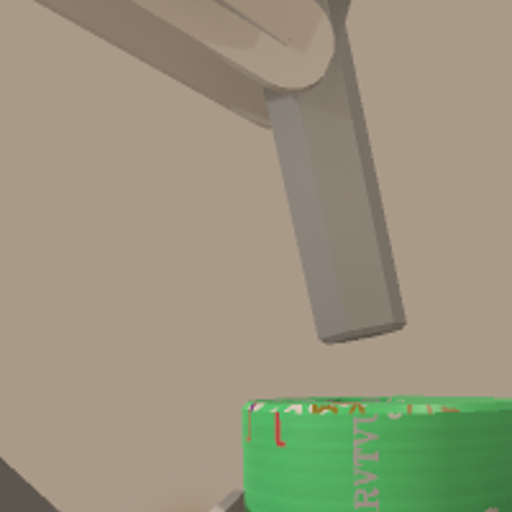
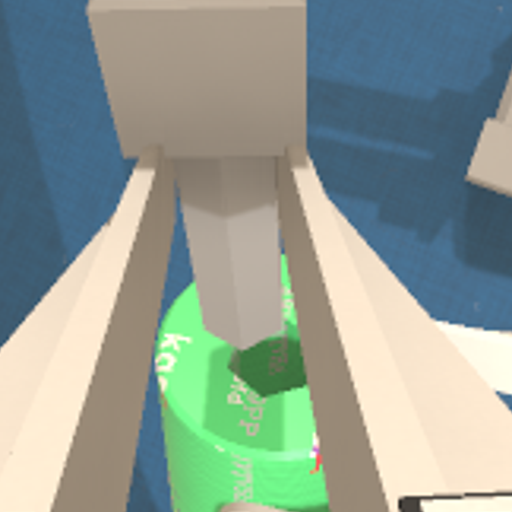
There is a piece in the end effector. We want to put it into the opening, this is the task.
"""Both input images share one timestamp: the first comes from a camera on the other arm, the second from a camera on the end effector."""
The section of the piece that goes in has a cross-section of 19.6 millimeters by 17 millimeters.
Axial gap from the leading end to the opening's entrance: 13 mm
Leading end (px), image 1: (364, 336)
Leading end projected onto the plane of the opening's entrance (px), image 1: (365, 398)
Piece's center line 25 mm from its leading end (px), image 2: (237, 249)
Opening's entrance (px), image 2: (274, 355)
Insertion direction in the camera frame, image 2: [-0.01, 0.82, 0.57]

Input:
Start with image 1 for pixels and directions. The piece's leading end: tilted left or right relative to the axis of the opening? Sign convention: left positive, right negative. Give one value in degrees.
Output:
-11
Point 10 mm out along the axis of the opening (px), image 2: (274, 327)
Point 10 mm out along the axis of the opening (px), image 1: (363, 351)
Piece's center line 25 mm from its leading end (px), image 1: (339, 218)
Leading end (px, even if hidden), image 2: (244, 311)

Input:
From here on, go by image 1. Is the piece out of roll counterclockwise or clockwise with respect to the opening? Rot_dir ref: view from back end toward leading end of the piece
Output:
Counterclockwise
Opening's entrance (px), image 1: (364, 399)
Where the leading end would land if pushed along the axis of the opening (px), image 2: (245, 350)

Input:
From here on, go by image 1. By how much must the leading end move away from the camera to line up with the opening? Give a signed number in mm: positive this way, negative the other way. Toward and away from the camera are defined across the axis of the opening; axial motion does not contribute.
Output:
-7

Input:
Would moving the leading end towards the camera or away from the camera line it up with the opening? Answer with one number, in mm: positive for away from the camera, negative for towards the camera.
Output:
-7

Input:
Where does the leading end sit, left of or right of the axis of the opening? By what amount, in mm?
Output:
0 mm
